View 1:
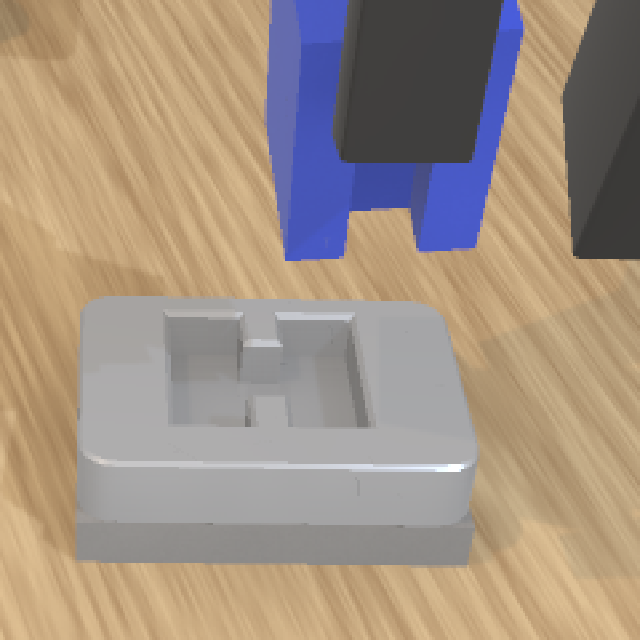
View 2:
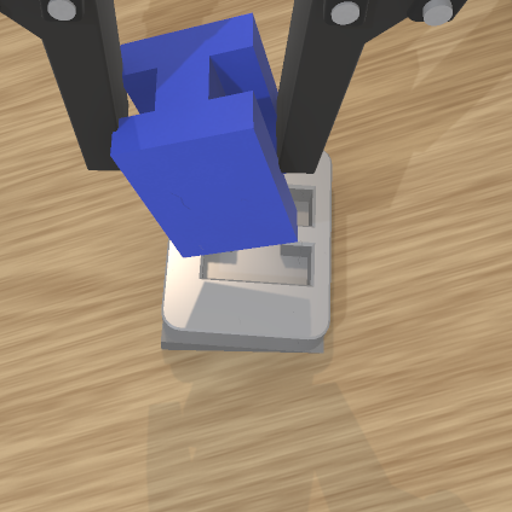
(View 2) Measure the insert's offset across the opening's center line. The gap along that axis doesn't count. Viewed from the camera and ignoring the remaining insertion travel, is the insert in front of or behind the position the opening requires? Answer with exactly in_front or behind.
in_front

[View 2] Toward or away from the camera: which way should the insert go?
Away from the camera

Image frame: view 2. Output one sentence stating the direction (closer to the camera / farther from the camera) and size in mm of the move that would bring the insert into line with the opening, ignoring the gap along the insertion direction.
Move it 13.8 mm farther from the camera.

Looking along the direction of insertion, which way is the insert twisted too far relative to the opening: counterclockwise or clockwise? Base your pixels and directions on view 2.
counterclockwise

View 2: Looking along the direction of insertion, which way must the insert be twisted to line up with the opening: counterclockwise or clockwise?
clockwise

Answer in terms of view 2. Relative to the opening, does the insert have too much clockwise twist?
No.

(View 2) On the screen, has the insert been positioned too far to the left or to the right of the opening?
It has been positioned too far to the left.

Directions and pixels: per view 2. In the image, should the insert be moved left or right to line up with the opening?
Right

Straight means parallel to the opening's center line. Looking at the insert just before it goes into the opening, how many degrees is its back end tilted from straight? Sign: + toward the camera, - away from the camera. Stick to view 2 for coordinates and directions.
-2°

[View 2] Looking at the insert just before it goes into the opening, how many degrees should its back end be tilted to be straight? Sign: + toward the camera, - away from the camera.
+2°

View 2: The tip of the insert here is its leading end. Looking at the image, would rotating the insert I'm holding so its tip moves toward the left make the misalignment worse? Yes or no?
No
